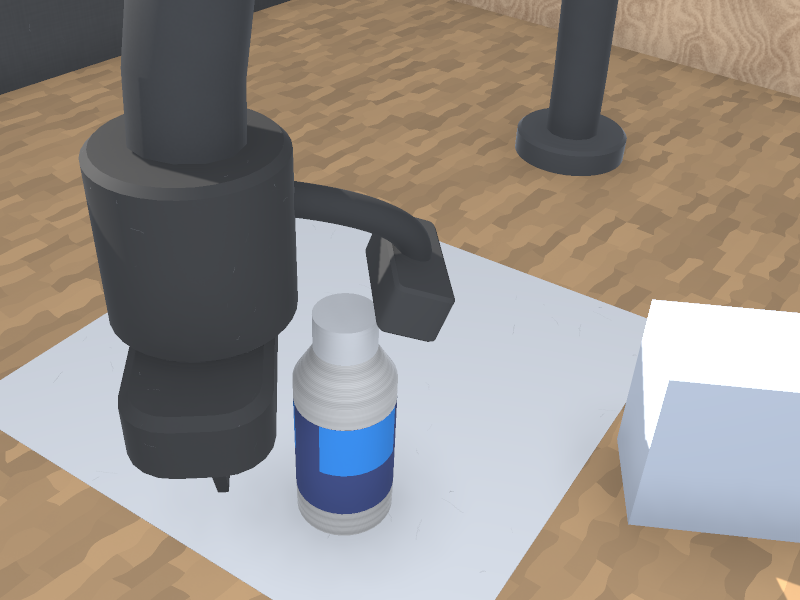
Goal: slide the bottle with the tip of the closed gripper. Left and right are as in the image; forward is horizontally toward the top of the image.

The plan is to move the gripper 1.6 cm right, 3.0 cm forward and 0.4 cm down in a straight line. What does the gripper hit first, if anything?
The bottle
